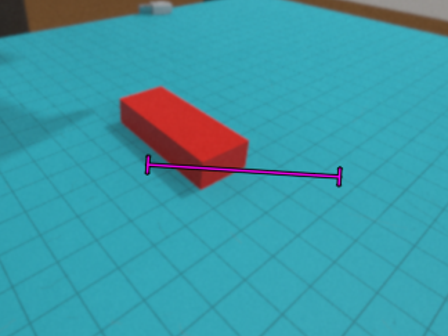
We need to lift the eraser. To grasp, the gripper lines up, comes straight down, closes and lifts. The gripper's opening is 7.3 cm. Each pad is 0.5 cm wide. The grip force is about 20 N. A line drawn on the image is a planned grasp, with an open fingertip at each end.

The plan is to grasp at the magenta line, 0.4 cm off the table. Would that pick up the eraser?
No.
